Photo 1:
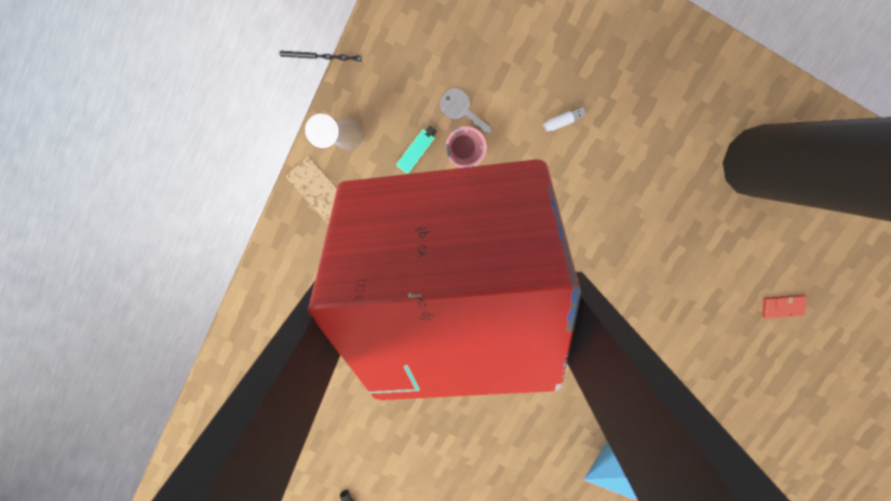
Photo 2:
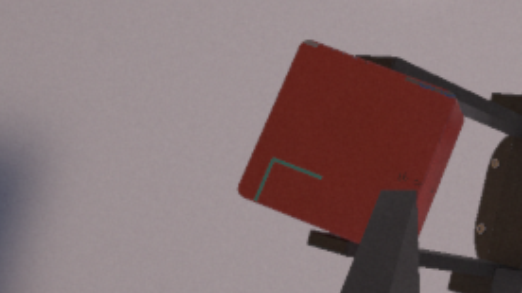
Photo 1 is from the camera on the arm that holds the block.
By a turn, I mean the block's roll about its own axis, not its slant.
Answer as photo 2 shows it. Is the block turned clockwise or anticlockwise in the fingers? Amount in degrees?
Clockwise, 8.5 degrees
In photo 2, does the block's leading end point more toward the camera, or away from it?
Toward
